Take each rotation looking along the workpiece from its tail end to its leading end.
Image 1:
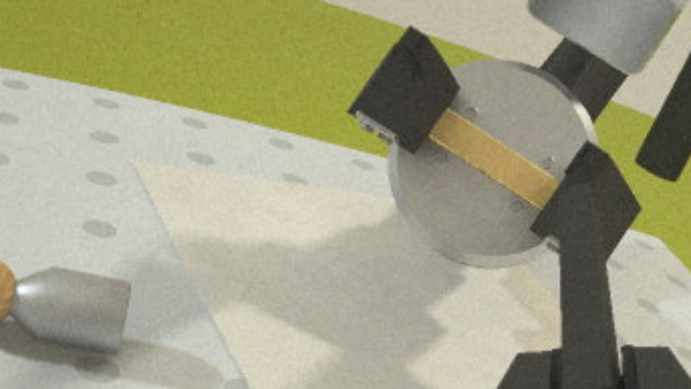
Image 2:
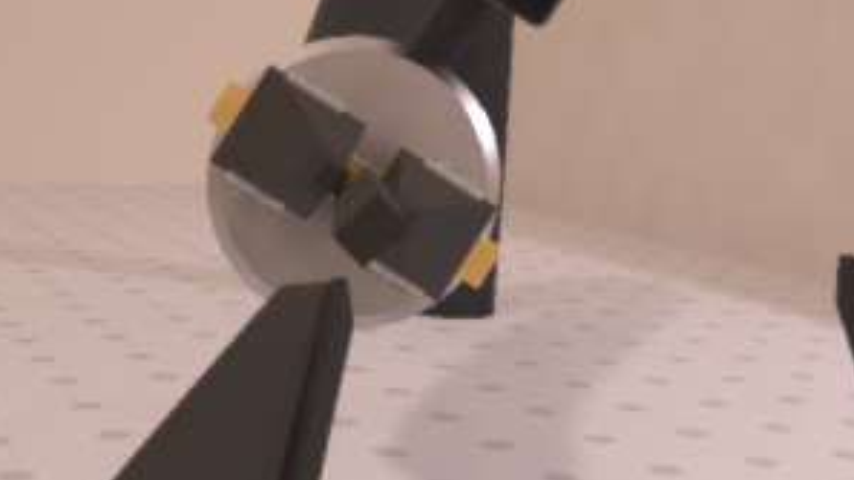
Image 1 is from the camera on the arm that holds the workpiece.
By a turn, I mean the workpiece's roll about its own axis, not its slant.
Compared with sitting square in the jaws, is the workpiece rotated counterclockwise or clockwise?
counterclockwise
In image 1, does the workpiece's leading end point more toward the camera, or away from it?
away
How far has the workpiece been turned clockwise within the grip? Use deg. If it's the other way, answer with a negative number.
-14
